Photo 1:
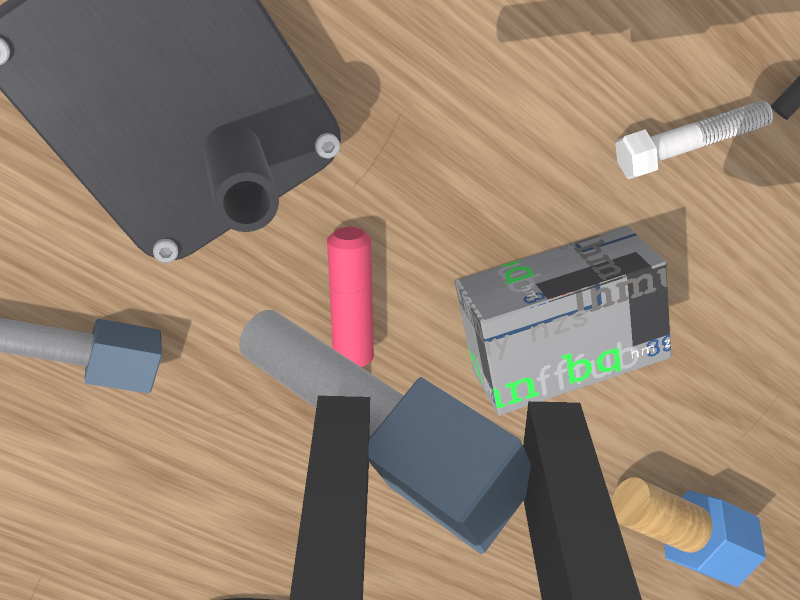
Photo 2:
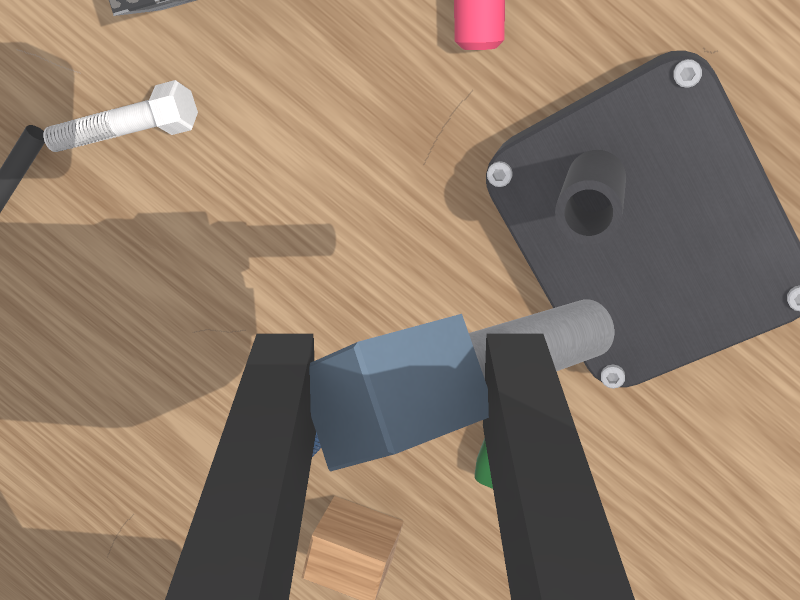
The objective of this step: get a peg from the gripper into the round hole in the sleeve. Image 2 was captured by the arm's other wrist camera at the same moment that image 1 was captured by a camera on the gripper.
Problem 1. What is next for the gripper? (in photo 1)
Tilt the peg's rear end 31 degrees to the left and 11 degrees toward the viewer, pivoting on its tip. Shift the peg 3.3 mm to the right and 3.0 mm away from the viewer. Then push it straight in.
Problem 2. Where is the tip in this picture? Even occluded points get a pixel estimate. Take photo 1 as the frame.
(261, 334)
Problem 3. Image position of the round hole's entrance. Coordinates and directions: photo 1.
(246, 202)
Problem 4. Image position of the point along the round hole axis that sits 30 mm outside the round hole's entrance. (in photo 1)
(262, 263)
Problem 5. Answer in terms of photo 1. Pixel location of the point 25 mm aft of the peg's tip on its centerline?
(367, 407)
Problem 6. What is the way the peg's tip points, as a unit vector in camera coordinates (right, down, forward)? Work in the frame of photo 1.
[-0.73, -0.42, 0.54]
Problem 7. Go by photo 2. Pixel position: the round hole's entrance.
(588, 212)
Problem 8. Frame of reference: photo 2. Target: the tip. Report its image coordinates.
(589, 327)
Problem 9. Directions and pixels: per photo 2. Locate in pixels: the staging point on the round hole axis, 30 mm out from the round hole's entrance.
(579, 254)
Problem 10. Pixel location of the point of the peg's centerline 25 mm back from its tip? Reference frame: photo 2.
(483, 363)
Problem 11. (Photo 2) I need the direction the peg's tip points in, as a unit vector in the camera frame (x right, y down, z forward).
[0.73, -0.17, 0.66]
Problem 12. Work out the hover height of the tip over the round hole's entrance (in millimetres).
60.0
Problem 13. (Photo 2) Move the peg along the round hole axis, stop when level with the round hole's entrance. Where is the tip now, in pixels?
(605, 224)
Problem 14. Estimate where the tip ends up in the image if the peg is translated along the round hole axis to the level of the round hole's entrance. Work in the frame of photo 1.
(228, 193)
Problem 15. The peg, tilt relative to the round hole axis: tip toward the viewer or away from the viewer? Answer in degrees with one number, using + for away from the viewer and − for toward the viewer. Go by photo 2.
1
